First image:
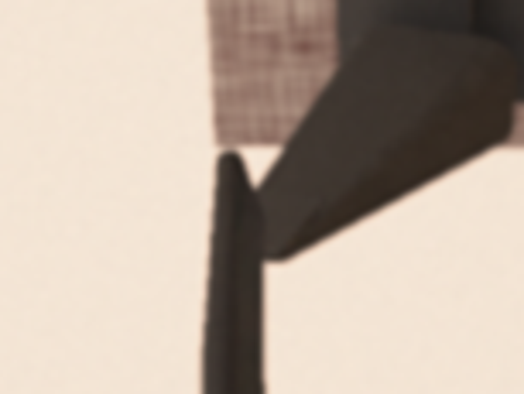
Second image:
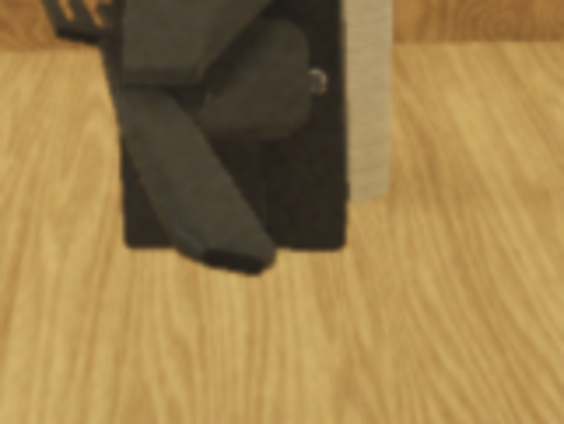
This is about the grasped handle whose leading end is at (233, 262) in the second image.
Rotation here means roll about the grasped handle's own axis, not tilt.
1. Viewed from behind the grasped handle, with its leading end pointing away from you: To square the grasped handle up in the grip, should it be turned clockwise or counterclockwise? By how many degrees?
clockwise, 16°
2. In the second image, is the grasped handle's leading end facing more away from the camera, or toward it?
toward
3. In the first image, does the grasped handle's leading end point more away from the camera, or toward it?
away
